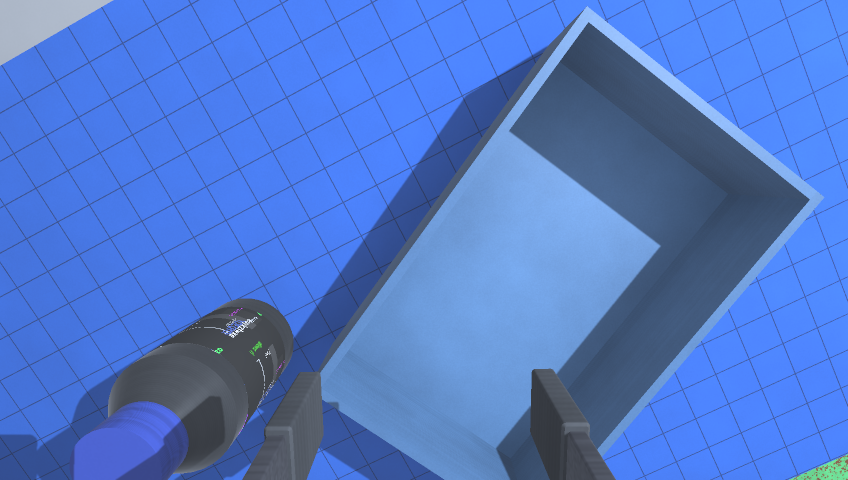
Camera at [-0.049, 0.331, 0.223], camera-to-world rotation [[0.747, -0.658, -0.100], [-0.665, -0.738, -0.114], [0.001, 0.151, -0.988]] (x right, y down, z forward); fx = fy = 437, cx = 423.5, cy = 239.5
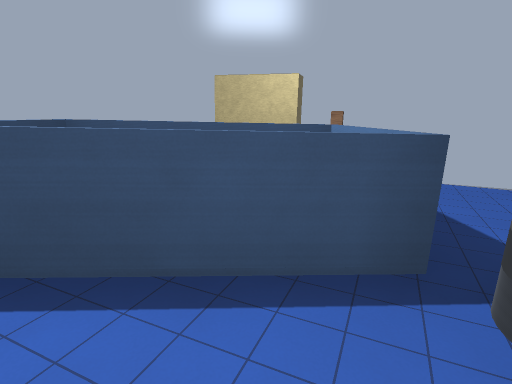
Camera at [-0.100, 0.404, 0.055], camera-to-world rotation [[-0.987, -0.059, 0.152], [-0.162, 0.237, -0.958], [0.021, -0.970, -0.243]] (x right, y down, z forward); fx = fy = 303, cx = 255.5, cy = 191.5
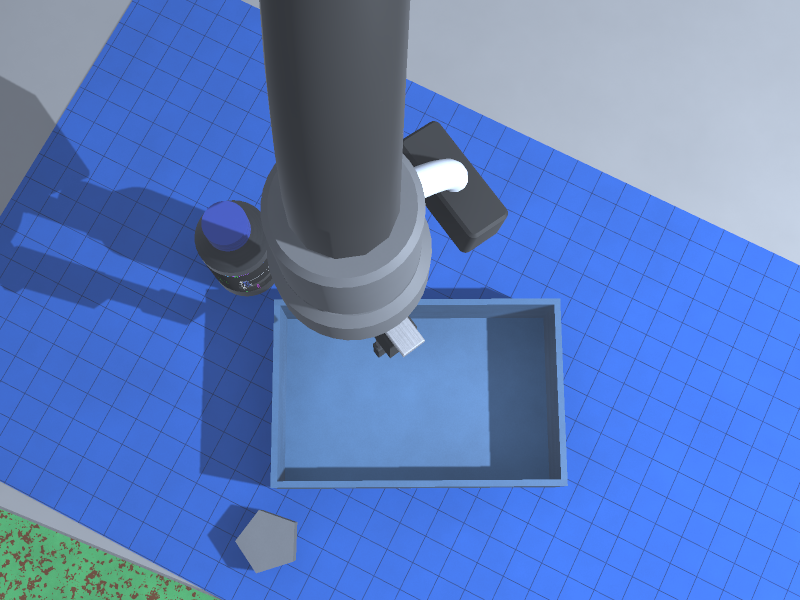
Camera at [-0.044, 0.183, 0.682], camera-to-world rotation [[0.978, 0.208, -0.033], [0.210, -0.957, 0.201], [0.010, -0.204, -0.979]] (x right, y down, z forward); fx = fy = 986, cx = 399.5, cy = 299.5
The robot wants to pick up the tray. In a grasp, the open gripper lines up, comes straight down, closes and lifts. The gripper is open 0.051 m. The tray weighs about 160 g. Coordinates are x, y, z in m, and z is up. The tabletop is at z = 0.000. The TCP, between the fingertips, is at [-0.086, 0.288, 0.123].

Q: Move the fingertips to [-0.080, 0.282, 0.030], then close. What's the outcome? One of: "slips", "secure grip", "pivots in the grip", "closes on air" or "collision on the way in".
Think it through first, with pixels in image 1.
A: Open fingertips: [387, 299] and [498, 297]
Their height above the table: 0.030 m
Way in: a finger hits the tray at [371, 302].
Answer: collision on the way in

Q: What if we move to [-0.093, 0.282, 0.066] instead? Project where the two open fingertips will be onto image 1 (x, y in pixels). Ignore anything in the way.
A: [354, 349] and [488, 347]

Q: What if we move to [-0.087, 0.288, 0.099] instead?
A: [338, 364] and [507, 361]
